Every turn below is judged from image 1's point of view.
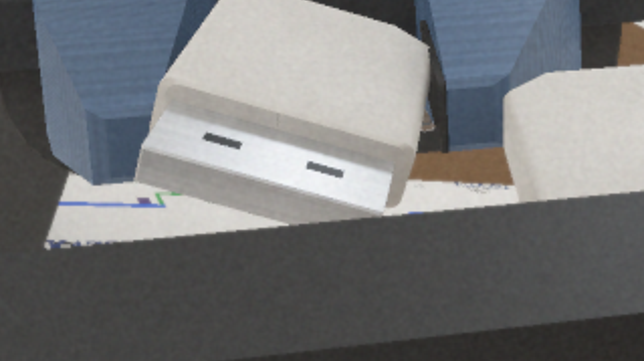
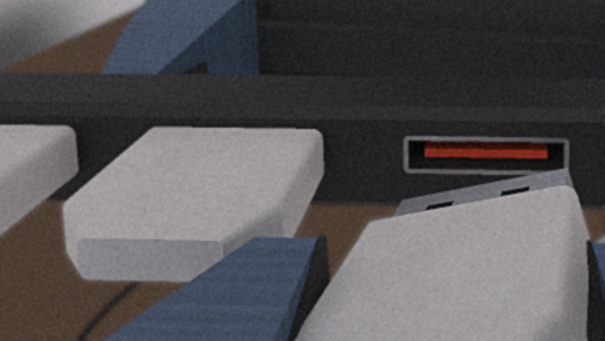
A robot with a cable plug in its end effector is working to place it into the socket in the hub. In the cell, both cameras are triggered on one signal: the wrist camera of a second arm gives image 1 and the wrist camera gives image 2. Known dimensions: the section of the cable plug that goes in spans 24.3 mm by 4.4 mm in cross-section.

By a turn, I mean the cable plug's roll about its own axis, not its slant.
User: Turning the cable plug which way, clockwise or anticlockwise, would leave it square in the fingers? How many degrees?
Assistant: 18° anticlockwise
